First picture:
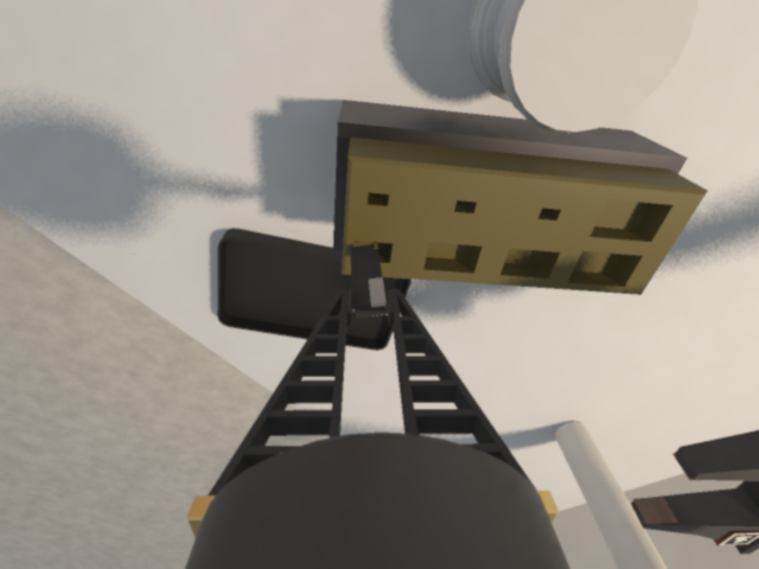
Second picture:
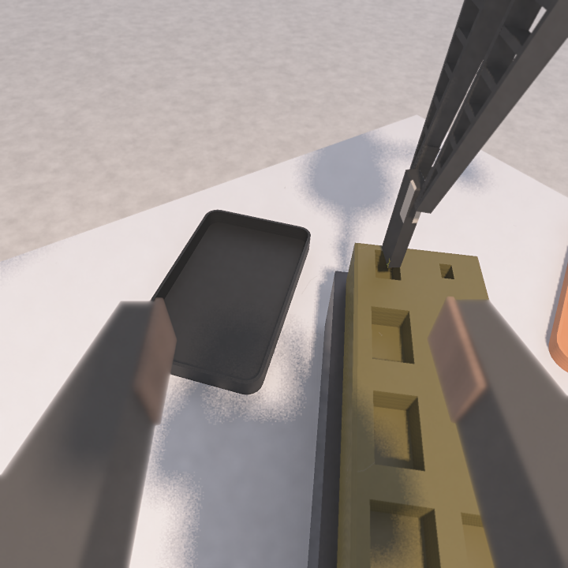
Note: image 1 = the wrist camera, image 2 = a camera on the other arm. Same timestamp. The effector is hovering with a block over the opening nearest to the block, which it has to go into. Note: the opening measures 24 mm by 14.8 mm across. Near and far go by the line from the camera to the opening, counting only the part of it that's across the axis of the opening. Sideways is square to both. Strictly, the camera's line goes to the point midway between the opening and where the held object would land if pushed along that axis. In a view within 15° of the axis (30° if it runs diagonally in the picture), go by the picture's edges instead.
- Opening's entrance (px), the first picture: (372, 252)
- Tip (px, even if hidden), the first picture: (364, 249)
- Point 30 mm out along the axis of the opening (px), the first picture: (373, 280)
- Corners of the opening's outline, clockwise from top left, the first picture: (354, 240), (393, 243), (390, 263), (352, 260)
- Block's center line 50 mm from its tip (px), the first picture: (369, 300)
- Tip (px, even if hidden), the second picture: (390, 258)
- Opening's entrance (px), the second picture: (387, 264)
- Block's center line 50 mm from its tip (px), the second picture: (413, 192)
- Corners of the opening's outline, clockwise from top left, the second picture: (374, 249), (398, 252), (401, 280), (375, 277)
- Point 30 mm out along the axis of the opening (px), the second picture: (399, 226)
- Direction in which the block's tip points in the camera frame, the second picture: [-0.03, 0.62, 0.78]
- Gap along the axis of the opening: 0.7 mm
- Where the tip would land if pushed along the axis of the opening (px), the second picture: (390, 258)
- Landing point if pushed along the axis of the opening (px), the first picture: (364, 249)
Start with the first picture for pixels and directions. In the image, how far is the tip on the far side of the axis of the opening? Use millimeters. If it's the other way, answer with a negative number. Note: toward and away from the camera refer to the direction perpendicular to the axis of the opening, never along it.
-2.2
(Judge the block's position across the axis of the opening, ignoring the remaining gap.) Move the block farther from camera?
Yes
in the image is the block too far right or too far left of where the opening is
too far left
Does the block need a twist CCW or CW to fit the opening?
It needs a 12° twist CW.
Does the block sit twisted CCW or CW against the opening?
It sits twisted 12° CCW.
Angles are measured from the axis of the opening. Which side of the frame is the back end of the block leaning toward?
Right
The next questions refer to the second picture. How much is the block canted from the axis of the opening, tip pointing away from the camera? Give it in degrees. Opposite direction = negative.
3
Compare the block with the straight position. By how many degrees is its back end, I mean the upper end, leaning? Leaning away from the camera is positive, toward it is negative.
-3°
